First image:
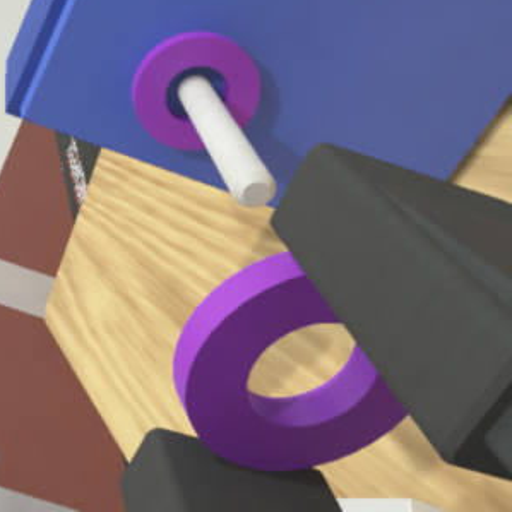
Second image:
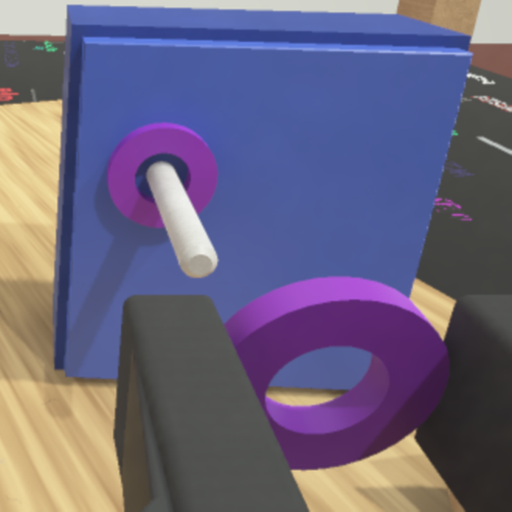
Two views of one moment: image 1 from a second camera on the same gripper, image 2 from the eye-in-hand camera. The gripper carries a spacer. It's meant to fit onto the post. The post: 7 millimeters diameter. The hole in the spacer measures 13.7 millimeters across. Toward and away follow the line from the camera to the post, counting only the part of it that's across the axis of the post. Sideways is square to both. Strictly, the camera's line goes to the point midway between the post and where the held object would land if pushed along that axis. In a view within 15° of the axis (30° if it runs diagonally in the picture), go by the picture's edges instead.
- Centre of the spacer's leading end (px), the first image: (293, 348)
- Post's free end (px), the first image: (256, 193)
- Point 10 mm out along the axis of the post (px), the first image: (277, 227)
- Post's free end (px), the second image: (200, 265)
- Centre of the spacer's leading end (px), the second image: (312, 364)
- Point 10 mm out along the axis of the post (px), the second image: (213, 294)
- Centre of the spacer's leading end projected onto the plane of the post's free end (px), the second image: (220, 208)
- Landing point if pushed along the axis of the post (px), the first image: (198, 159)
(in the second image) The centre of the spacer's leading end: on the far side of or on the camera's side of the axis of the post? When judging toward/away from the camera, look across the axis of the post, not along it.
Camera's side
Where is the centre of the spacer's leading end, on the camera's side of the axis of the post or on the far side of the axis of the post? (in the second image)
Camera's side
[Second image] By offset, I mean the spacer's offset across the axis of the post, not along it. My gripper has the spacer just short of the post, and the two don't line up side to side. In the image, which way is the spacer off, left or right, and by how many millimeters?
Right, 7.8 mm
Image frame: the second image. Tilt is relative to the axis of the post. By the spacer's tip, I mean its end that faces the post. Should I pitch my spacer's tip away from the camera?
Yes.
